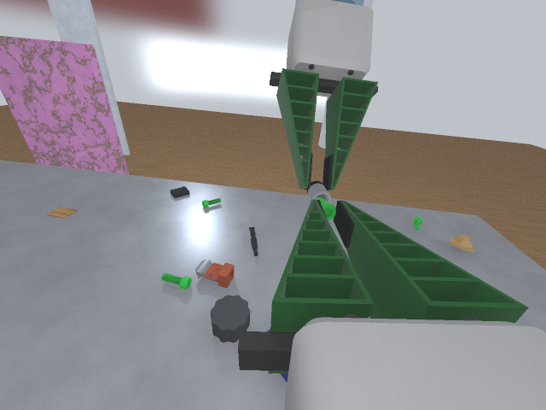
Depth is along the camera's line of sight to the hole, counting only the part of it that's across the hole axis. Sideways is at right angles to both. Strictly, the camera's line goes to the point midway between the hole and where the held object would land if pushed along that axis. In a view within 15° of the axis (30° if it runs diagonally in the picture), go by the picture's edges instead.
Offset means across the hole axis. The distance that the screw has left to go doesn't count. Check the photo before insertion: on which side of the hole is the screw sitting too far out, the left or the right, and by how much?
The left, 2.3 mm
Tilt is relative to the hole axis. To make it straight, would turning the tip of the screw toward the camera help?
Yes
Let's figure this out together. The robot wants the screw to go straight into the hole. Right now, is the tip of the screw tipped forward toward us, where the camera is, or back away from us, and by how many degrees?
Back away from us, 13.6 degrees.
